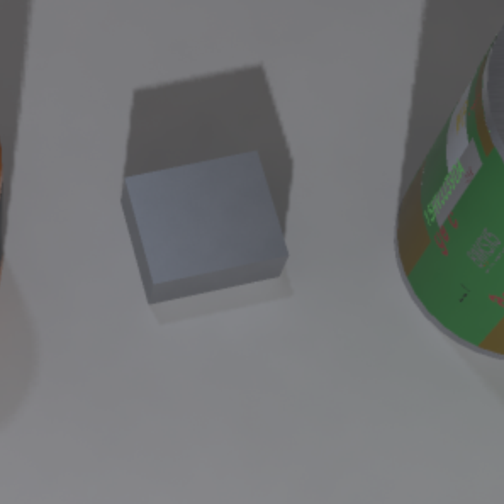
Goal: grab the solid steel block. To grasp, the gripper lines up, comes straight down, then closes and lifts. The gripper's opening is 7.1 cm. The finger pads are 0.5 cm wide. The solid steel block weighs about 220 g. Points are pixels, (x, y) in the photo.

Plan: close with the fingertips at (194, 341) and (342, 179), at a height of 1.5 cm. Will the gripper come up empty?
Yes.
